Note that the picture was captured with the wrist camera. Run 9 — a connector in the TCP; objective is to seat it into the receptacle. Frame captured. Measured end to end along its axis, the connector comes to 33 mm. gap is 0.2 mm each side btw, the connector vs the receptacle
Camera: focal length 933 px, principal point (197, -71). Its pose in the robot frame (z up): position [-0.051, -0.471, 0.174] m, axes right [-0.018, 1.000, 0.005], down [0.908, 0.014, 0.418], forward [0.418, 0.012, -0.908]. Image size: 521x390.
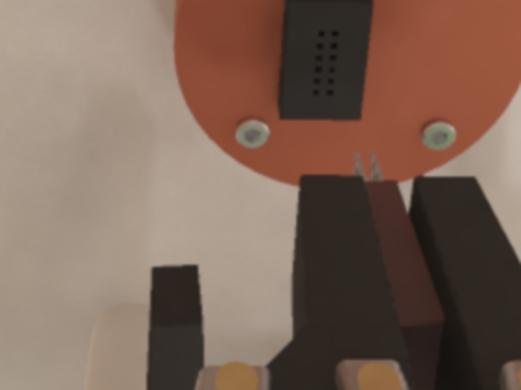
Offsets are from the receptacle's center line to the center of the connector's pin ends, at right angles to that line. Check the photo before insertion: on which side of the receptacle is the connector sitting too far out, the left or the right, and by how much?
The right, 1.2 mm
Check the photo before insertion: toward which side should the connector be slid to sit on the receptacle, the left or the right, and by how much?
The left, 1.2 mm
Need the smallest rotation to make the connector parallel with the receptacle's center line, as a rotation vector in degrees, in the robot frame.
[3, -3, 0]
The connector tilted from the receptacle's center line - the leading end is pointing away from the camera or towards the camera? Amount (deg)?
3° towards
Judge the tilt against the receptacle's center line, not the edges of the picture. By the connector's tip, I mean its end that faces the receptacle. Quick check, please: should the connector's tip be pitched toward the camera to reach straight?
No
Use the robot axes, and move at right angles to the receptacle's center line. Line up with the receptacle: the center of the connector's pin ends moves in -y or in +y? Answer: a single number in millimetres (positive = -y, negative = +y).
2.7
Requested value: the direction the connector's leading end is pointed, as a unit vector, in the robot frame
[-0.05, -0.05, -1.00]
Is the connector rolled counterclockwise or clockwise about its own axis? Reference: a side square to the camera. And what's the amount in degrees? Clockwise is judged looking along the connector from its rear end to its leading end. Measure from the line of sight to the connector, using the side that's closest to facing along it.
16° clockwise
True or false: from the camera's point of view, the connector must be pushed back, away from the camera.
False
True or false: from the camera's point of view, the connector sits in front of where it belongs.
False
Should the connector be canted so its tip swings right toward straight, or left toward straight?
Right
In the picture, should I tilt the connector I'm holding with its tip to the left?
No
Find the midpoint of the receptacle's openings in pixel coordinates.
(325, 64)
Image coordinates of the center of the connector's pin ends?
(362, 185)
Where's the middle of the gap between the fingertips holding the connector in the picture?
(381, 233)
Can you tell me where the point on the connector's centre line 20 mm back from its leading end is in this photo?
(391, 285)
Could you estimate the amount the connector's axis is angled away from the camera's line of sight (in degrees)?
44
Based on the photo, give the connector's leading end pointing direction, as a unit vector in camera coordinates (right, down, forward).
[-0.05, -0.46, 0.89]
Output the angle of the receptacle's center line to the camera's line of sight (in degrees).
34
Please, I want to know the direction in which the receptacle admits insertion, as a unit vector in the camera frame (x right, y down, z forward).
[-0.01, -0.42, 0.91]
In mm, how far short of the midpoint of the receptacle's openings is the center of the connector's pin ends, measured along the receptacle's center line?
27.3 mm
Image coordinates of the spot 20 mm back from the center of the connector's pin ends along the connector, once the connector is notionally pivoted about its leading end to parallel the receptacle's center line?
(385, 280)
